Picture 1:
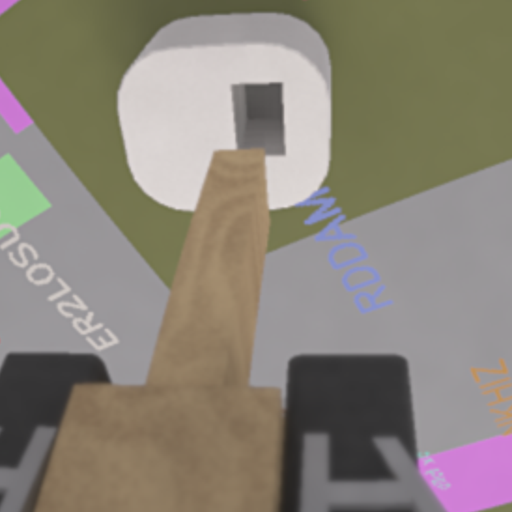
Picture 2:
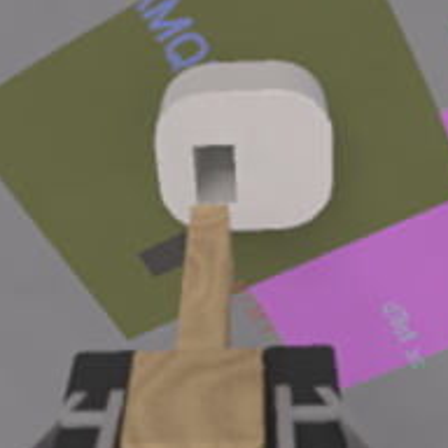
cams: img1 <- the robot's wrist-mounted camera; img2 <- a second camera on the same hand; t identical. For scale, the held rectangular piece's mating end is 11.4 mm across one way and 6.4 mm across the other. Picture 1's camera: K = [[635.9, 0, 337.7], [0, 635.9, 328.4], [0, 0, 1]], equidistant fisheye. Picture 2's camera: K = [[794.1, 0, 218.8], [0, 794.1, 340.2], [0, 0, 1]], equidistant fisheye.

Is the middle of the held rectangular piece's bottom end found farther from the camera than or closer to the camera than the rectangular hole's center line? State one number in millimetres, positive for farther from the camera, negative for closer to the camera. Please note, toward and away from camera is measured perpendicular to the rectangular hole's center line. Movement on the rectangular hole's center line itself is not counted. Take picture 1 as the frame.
-0.4

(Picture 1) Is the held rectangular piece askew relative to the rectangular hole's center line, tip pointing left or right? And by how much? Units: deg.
0°
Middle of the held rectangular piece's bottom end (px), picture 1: (242, 187)
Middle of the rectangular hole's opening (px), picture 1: (258, 120)
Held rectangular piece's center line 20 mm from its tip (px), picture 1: (221, 288)
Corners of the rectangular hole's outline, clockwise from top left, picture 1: (230, 83), (282, 82), (285, 155), (237, 156)
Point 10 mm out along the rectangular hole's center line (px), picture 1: (252, 150)
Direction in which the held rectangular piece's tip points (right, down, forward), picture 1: [0.00, -0.70, 0.72]
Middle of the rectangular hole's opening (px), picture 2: (215, 174)
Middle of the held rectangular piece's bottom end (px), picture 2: (211, 233)
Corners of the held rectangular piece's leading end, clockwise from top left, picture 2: (190, 205), (228, 204), (232, 259), (196, 261)
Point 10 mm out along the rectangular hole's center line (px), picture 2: (213, 199)
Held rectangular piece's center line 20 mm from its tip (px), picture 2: (207, 302)
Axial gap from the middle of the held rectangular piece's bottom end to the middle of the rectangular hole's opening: 21.1 mm
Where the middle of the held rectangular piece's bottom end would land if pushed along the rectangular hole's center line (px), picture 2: (215, 176)
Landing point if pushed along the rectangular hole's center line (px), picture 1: (258, 118)

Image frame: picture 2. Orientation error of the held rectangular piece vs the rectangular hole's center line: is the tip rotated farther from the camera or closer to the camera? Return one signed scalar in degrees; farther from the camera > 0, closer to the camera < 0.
0
